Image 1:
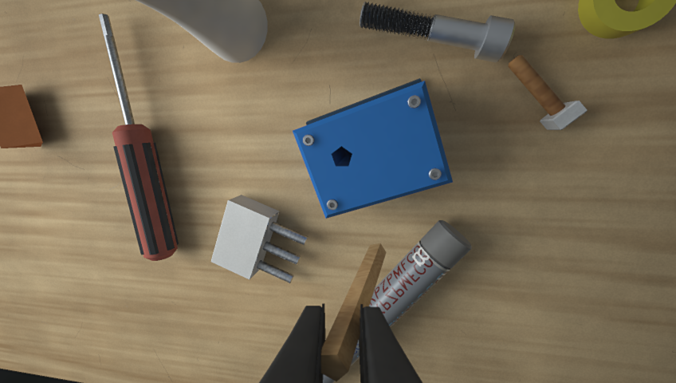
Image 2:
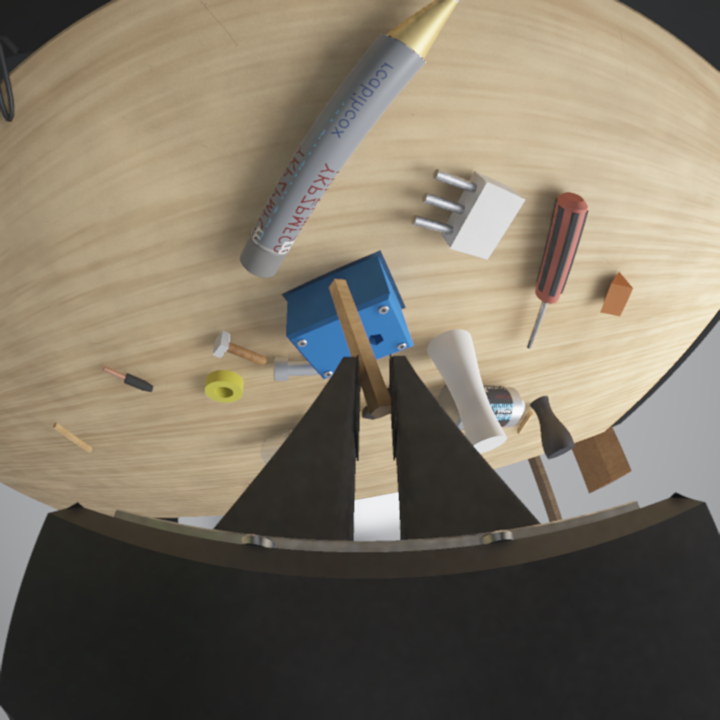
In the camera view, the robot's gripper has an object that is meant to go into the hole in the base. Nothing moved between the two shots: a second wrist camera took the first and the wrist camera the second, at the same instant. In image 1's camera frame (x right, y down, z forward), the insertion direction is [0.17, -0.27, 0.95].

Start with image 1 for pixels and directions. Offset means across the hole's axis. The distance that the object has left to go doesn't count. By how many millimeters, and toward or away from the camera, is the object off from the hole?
31.1 mm away from the camera.
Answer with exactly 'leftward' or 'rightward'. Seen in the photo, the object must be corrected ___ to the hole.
leftward
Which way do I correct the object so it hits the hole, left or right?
left
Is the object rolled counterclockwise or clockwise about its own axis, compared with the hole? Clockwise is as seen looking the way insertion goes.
clockwise
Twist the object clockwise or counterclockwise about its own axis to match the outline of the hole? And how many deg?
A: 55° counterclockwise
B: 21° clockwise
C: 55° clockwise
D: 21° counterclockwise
D
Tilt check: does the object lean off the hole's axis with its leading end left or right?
right
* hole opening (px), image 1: (341, 157)
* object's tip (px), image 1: (377, 250)
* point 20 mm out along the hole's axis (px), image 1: (331, 167)
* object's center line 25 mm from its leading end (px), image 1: (364, 284)
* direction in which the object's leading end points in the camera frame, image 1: [0.29, -0.23, 0.93]
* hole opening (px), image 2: (375, 339)
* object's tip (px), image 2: (338, 285)
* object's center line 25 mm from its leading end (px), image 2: (353, 329)
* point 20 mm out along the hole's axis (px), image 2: (383, 372)
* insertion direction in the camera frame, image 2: [-0.15, -0.76, 0.64]
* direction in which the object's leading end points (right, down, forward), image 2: [-0.27, -0.75, 0.60]
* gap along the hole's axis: 3.1 mm
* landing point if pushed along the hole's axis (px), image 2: (337, 281)
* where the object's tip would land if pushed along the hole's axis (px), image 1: (377, 247)
